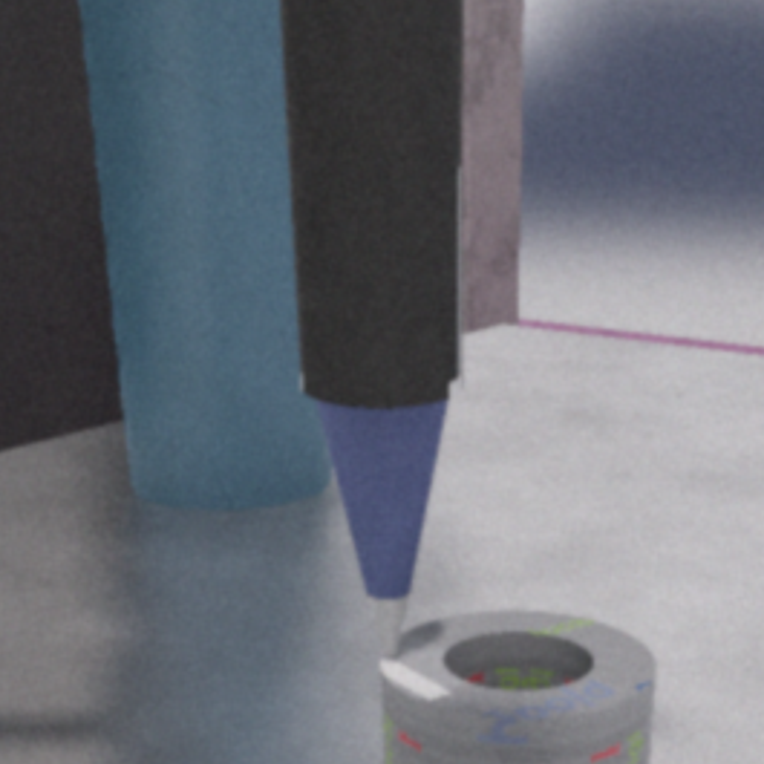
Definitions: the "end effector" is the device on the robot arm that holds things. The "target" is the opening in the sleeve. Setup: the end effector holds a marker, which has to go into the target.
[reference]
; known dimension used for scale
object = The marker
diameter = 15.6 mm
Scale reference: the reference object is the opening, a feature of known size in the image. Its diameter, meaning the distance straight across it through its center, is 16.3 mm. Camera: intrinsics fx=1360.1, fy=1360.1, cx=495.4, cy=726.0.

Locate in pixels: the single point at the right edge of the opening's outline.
(593, 659)

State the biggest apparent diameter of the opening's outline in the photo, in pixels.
151 px

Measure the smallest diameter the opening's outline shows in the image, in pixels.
59 px

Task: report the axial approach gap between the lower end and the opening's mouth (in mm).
0.8 mm

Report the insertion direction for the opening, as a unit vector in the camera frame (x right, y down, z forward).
[-0.01, 0.90, 0.44]

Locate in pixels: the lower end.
(389, 652)

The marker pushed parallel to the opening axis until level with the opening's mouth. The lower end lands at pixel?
(389, 660)

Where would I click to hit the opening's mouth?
(518, 659)
